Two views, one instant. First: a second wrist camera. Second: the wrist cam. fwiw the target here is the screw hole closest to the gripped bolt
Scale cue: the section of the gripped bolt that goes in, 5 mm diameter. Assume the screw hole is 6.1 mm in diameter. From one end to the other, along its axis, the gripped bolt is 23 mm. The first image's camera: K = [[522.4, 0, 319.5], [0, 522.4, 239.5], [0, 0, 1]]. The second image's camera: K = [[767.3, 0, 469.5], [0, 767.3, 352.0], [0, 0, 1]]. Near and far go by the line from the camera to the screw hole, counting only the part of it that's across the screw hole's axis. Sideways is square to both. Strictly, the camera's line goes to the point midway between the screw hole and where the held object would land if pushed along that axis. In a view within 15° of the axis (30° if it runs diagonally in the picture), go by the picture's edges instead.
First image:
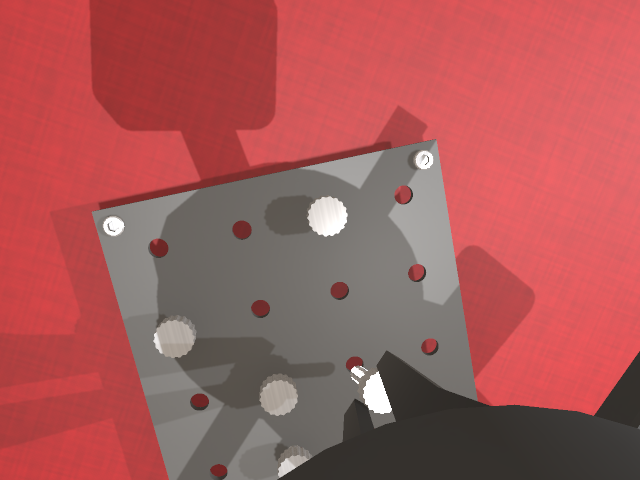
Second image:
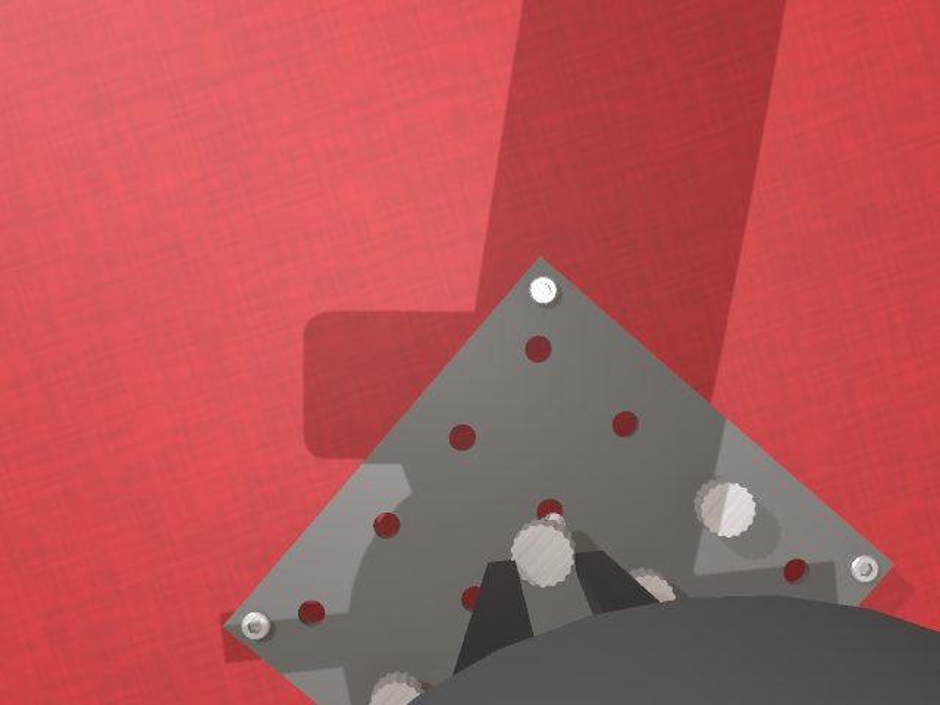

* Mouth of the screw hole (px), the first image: (354, 364)
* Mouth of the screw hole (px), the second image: (550, 512)
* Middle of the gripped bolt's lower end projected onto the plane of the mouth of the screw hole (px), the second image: (549, 514)
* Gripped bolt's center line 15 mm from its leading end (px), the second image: (546, 543)
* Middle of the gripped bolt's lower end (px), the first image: (357, 373)
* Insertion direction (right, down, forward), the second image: [-0.03, -0.04, 1.00]
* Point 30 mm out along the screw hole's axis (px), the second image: (570, 551)

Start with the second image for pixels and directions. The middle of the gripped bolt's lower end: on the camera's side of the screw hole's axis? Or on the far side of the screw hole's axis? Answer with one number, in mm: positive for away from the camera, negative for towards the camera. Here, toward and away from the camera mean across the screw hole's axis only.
0.5

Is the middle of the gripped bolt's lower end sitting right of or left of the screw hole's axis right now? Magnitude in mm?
0.4 mm left
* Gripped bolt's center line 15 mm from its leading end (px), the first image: (373, 384)
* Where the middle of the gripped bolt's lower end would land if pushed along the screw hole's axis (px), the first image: (353, 363)
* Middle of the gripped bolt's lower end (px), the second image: (554, 523)
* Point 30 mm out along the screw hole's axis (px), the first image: (373, 408)

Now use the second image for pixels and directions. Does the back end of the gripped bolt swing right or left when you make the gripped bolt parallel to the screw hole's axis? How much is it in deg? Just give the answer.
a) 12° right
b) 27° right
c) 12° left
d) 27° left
a

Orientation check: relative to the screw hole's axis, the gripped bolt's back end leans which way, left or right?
Left

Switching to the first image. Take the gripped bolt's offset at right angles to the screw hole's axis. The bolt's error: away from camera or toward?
Toward the camera.

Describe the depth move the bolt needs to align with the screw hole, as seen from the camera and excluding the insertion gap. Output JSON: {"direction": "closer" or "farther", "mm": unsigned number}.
{"direction": "farther", "mm": 0.6}
